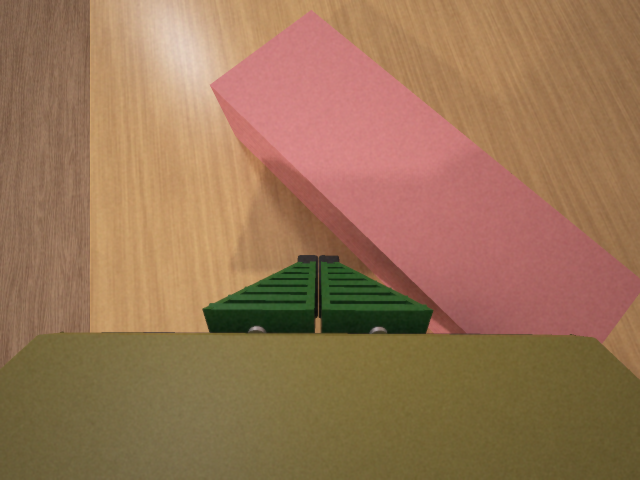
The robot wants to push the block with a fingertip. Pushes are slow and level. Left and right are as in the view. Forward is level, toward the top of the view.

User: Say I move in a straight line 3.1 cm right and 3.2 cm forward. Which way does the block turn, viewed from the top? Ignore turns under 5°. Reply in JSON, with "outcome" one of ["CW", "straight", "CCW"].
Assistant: {"outcome": "straight"}

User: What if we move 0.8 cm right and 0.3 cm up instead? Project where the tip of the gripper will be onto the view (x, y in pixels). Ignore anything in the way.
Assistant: [335, 268]
